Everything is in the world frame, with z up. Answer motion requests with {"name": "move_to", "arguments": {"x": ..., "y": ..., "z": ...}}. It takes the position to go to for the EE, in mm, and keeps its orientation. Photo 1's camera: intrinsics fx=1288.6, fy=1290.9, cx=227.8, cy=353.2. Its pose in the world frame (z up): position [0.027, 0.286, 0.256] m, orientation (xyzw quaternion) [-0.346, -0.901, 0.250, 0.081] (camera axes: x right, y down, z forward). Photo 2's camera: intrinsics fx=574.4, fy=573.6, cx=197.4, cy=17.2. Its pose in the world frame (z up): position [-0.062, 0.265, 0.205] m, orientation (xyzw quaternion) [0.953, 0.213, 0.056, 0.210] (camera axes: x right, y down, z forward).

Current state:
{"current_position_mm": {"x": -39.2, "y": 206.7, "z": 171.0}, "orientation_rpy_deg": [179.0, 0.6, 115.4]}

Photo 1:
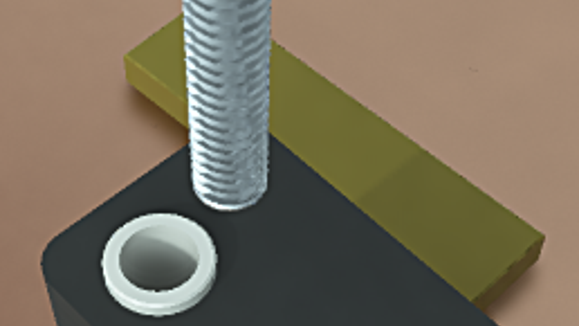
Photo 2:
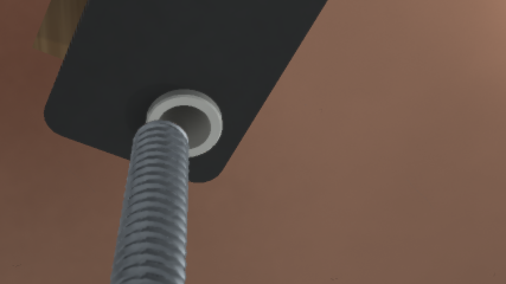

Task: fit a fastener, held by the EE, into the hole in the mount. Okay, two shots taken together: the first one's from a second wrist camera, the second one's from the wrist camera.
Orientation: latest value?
[179.0, 0.6, 115.4]
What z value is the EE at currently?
171.0 mm
